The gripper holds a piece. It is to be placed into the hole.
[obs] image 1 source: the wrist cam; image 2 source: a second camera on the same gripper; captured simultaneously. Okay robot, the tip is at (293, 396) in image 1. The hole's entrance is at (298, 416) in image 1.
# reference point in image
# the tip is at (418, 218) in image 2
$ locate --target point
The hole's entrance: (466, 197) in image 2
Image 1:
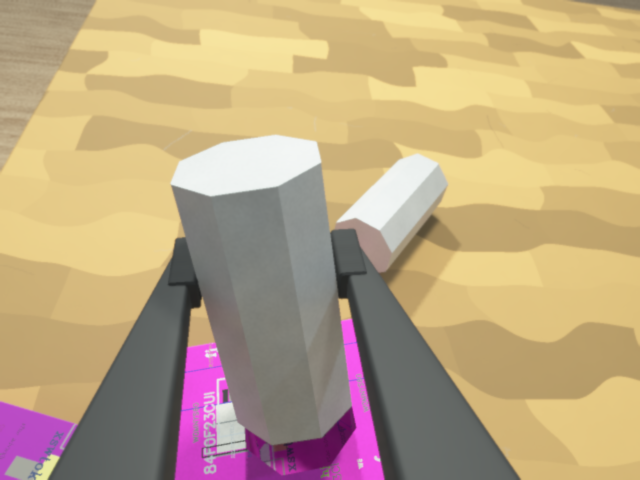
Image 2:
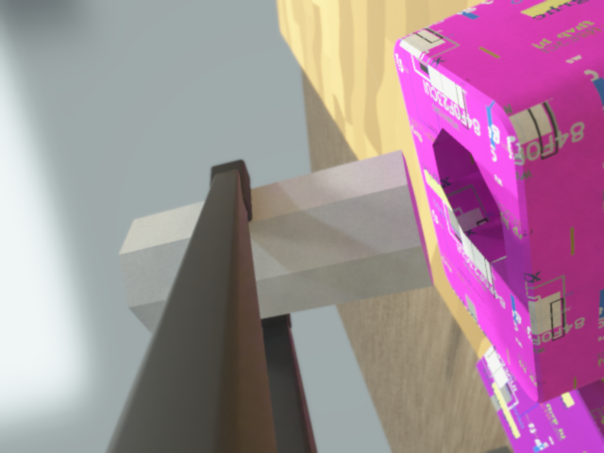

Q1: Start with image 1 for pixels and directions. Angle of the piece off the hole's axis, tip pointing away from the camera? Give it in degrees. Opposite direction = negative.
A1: -17

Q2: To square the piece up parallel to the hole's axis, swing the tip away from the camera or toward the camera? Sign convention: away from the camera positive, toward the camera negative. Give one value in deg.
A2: +17
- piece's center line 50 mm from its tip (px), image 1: (264, 249)
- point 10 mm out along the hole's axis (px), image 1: (295, 400)
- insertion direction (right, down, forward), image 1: [0.08, 0.68, 0.73]
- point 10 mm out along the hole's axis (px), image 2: (428, 213)
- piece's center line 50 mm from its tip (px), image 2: (232, 260)
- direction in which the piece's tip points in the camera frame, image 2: [0.94, -0.22, -0.26]
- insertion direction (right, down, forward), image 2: [0.92, -0.40, -0.02]
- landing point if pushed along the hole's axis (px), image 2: (466, 197)
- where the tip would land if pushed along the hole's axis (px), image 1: (298, 416)

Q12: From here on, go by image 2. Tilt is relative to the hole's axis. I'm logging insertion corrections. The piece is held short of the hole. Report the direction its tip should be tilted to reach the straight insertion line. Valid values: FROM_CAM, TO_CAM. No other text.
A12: FROM_CAM

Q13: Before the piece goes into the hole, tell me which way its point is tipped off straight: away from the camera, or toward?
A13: Toward

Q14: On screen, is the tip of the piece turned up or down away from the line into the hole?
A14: down

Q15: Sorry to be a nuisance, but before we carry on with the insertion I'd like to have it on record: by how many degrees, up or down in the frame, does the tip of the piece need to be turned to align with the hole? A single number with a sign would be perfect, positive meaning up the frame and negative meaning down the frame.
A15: +11°
